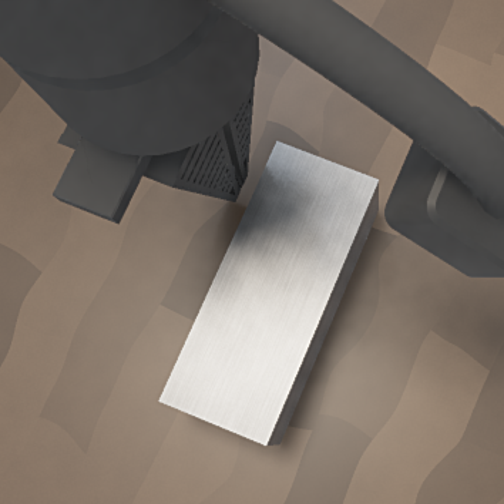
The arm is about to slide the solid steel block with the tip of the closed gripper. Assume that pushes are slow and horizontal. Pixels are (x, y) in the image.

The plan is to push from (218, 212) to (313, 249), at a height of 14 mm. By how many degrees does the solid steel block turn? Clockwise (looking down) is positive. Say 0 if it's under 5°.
30
